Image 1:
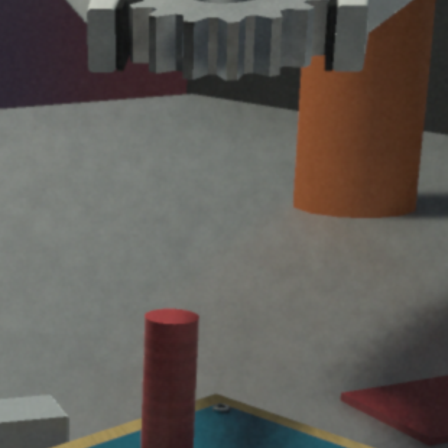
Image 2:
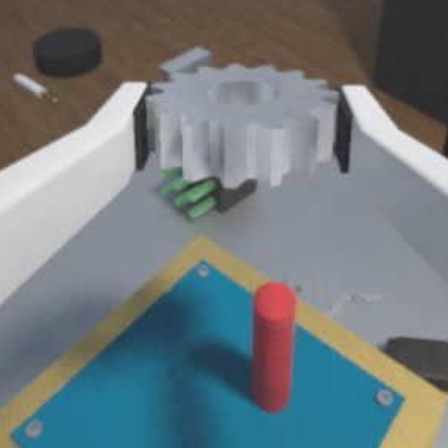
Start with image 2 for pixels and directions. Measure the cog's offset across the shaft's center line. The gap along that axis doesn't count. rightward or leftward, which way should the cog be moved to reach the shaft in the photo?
rightward

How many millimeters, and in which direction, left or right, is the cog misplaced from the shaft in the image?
9.3 mm, left

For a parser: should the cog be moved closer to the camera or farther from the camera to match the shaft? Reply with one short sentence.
It should be moved farther from the camera.

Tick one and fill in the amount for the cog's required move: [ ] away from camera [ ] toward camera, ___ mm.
Away from camera, 4.6 mm

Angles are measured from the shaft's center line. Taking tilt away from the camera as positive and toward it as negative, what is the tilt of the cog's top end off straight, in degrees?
+13°

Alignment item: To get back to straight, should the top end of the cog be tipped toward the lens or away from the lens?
The top end should be tipped 13° toward the lens.

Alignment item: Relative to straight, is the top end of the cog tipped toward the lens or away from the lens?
The top end is tipped 13° away from the lens.
